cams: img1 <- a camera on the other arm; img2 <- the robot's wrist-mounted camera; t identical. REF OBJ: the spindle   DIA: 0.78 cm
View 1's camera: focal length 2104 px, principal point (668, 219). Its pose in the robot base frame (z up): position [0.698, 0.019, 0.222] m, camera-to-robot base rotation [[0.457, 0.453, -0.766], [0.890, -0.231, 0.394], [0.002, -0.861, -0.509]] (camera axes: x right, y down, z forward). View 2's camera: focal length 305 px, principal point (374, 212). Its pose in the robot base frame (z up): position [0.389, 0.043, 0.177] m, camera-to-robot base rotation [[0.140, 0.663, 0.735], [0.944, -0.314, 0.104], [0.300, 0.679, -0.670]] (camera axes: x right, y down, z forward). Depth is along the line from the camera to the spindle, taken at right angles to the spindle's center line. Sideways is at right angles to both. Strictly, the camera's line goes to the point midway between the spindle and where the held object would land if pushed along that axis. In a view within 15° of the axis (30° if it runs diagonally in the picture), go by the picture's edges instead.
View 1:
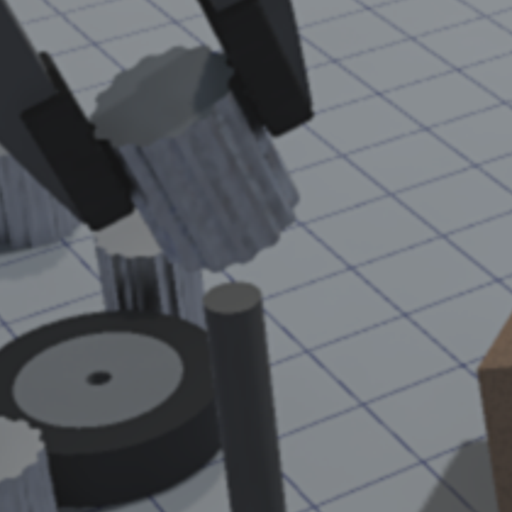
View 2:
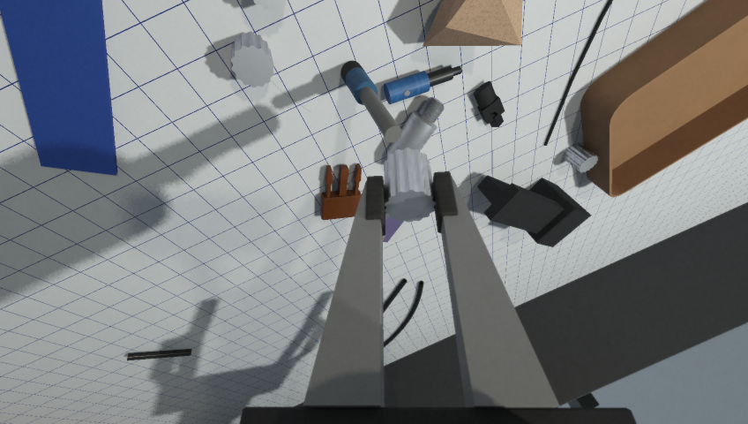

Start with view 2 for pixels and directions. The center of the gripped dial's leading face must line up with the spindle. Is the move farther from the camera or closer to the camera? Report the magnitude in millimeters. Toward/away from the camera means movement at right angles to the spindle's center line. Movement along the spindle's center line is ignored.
closer, 5.2 mm
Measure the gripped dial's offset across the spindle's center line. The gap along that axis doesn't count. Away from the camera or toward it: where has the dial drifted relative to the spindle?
Away from it
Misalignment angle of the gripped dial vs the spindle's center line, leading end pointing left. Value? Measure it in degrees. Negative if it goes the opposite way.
-19
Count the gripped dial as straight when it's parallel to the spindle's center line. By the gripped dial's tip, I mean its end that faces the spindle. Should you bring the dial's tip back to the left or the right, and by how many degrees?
The left, 19°
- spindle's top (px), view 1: (232, 297)
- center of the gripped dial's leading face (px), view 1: (230, 220)
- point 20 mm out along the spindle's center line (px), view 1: (216, 165)
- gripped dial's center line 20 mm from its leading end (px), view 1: (166, 103)
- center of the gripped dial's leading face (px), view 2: (406, 165)
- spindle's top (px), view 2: (393, 134)
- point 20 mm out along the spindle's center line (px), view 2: (411, 161)
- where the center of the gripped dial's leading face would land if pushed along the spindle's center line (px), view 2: (393, 145)
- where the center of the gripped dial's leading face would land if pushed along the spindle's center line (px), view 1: (242, 319)
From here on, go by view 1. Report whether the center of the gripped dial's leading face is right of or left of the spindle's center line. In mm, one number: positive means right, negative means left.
+1.0
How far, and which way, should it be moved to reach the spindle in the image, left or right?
1.0 mm left
